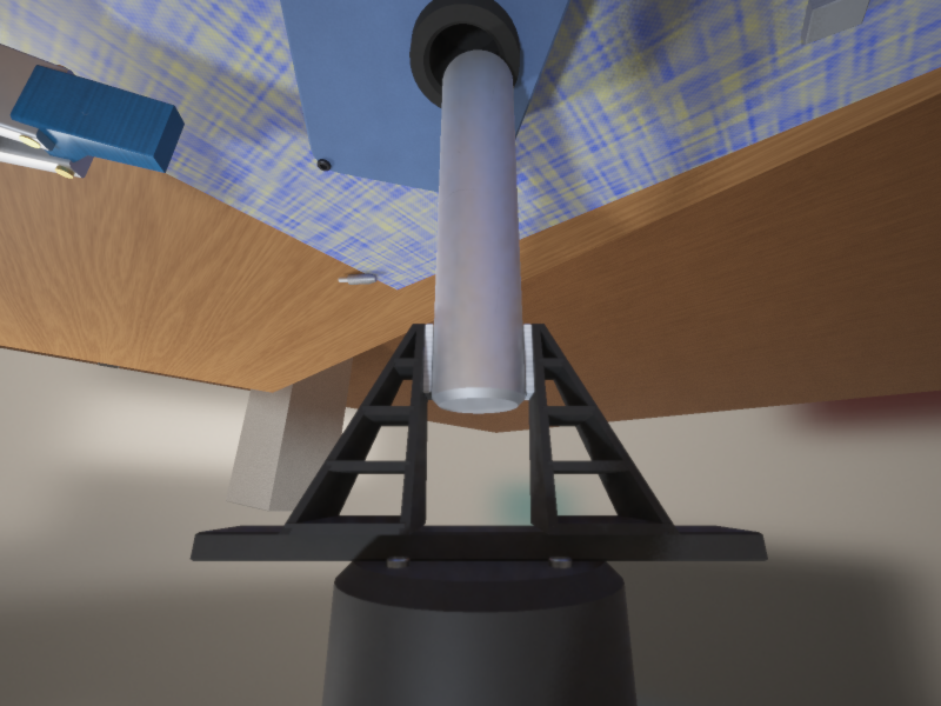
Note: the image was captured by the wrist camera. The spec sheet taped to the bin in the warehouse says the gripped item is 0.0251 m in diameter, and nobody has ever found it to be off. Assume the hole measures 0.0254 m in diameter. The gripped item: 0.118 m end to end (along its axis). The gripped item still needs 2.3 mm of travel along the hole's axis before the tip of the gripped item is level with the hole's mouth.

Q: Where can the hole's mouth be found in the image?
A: (464, 66)

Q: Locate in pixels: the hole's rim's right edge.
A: (500, 70)

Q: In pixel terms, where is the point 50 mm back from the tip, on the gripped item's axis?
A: (478, 197)

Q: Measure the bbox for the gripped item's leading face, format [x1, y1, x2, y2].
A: [448, 52, 506, 108]

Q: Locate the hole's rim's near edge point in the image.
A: (466, 27)

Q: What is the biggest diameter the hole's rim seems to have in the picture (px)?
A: 74 px

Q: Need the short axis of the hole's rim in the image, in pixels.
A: 70 px

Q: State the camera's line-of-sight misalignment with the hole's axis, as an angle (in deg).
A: 36°

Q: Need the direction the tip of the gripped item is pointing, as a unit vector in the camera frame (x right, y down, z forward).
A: [0.00, -0.95, 0.32]

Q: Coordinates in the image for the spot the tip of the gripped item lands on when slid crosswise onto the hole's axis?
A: (464, 71)

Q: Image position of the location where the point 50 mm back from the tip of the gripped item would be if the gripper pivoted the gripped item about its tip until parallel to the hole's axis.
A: (471, 197)

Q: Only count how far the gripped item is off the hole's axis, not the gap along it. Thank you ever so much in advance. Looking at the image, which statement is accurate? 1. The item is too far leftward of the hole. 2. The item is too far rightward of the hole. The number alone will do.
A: 2

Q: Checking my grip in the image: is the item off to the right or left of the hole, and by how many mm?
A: Right, 5 mm

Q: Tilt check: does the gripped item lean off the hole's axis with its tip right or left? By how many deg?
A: left, 2°

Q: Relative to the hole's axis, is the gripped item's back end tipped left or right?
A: right

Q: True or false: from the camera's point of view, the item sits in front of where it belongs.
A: False

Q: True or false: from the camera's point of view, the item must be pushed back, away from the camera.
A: False
